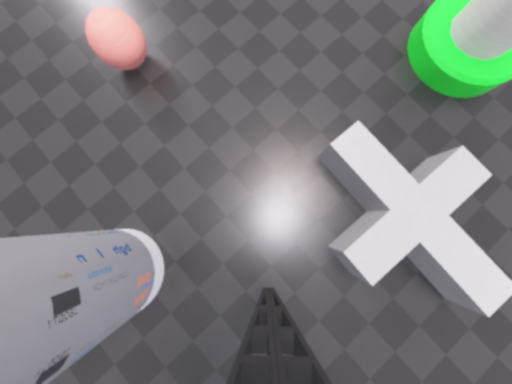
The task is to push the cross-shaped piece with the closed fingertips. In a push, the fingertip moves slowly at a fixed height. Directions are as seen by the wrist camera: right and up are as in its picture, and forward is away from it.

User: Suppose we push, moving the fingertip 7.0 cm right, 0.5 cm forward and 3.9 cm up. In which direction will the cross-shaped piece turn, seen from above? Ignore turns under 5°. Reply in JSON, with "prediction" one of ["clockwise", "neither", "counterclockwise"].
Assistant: {"prediction": "neither"}

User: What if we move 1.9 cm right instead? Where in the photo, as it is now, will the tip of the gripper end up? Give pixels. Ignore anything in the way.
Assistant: (294, 294)

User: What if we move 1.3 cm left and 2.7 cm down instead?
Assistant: (250, 330)

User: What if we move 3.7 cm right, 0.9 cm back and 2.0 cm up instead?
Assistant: (322, 272)

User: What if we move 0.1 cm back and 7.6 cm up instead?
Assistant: (268, 191)

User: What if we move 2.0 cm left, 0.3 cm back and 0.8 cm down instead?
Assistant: (241, 307)
